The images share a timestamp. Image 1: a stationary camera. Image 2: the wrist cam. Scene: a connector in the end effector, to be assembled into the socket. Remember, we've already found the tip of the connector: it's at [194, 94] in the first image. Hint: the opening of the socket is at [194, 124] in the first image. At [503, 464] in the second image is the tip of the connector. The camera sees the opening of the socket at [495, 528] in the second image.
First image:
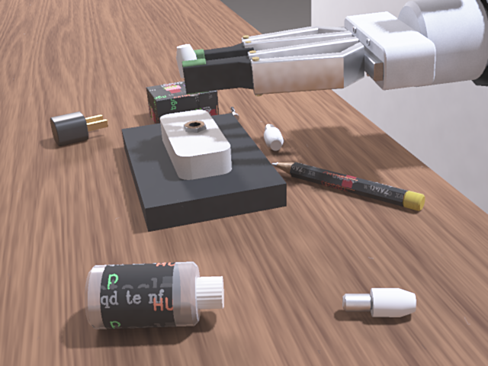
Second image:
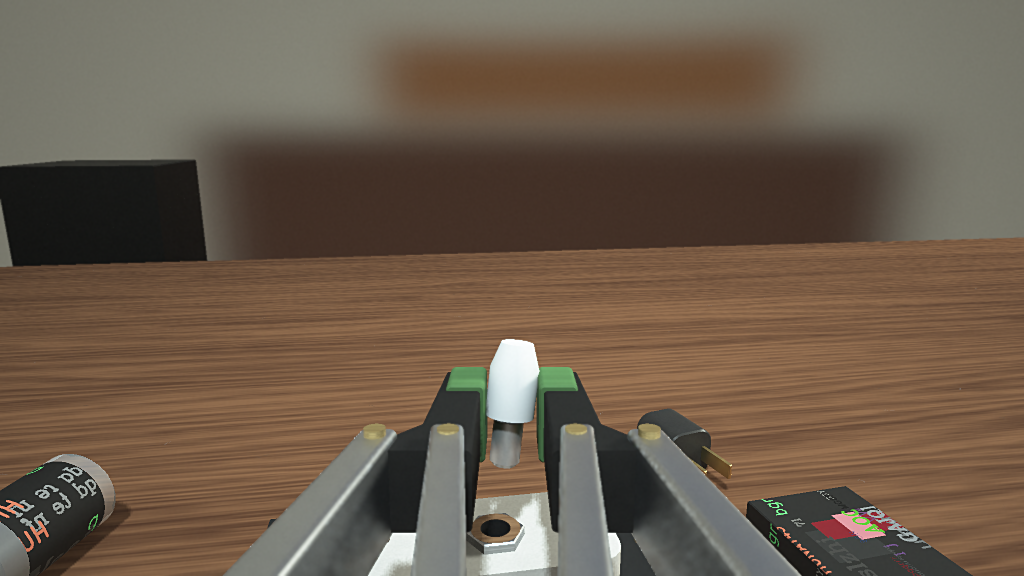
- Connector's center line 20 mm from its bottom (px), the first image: [188, 66]
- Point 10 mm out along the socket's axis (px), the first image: [193, 111]
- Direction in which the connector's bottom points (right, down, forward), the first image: [0.19, 0.91, 0.36]
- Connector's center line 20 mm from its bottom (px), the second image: [511, 393]
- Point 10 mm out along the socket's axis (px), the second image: [495, 496]
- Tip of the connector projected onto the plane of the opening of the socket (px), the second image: [504, 531]
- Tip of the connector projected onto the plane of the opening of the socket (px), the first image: [197, 123]
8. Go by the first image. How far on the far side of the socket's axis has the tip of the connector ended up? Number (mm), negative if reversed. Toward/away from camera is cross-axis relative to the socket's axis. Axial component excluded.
3
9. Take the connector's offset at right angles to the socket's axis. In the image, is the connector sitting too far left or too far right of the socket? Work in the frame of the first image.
Right
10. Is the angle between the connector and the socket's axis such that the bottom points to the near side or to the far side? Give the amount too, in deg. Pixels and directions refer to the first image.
6° to the near side
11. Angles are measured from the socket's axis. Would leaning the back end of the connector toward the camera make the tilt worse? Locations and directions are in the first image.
No
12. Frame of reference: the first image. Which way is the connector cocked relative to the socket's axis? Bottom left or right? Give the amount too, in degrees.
8° right
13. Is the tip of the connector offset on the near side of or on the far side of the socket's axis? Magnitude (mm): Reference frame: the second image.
2 mm to the near side
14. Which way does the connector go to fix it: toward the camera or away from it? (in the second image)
Away from the camera, 2 mm.
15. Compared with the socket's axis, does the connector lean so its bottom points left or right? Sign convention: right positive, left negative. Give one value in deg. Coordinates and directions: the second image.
-6
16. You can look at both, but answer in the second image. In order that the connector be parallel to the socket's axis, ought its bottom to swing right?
Yes
